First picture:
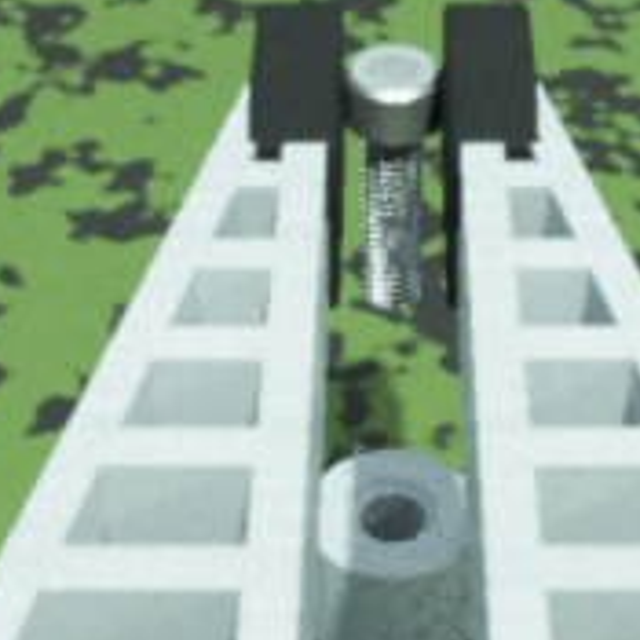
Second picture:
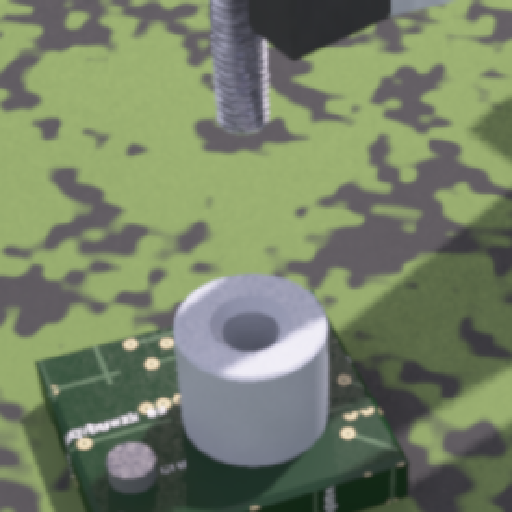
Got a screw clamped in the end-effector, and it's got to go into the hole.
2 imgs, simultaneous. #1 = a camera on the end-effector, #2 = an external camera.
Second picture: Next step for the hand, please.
It's lined up and straight, so guide it straight in.
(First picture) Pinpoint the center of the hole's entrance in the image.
[393, 509]
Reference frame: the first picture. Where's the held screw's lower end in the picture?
[392, 292]
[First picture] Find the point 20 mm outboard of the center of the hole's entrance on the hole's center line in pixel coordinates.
[393, 371]
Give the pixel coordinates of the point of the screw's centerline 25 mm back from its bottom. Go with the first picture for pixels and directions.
[393, 85]
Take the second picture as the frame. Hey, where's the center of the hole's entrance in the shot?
[250, 323]
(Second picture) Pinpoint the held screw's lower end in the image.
[243, 119]
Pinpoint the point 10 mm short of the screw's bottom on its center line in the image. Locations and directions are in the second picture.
[239, 43]
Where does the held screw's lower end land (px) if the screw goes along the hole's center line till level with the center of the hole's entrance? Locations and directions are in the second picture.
[254, 322]
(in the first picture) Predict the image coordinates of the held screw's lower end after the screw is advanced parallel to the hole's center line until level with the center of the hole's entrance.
[392, 512]
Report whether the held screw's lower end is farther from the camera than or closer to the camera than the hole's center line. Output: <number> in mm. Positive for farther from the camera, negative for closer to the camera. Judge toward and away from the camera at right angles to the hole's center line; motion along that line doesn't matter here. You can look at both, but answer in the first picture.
-0.4
